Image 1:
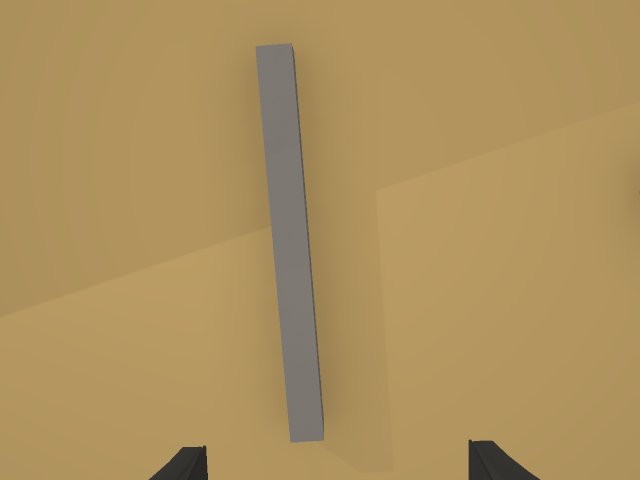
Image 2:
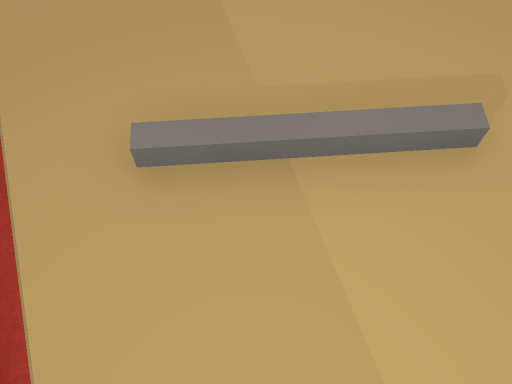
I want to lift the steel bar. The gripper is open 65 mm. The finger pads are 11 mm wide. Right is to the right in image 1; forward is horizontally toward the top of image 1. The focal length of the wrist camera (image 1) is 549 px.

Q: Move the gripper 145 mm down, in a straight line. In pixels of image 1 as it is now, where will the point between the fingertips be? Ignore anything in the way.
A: [333, 315]

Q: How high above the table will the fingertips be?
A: -6 mm

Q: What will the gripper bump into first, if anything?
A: The table

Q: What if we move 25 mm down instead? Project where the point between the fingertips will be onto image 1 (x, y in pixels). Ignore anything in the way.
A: [336, 419]

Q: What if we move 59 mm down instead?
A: [334, 376]
